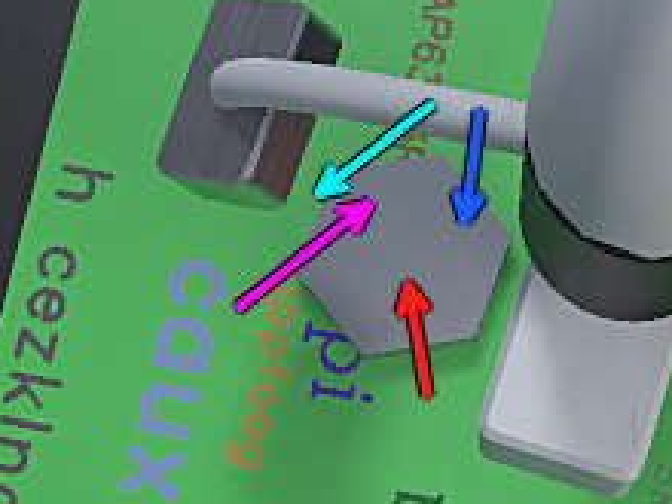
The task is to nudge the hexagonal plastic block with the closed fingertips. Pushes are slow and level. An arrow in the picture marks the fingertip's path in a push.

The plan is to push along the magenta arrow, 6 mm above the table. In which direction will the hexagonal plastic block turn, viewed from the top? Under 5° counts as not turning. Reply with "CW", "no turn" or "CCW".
CW
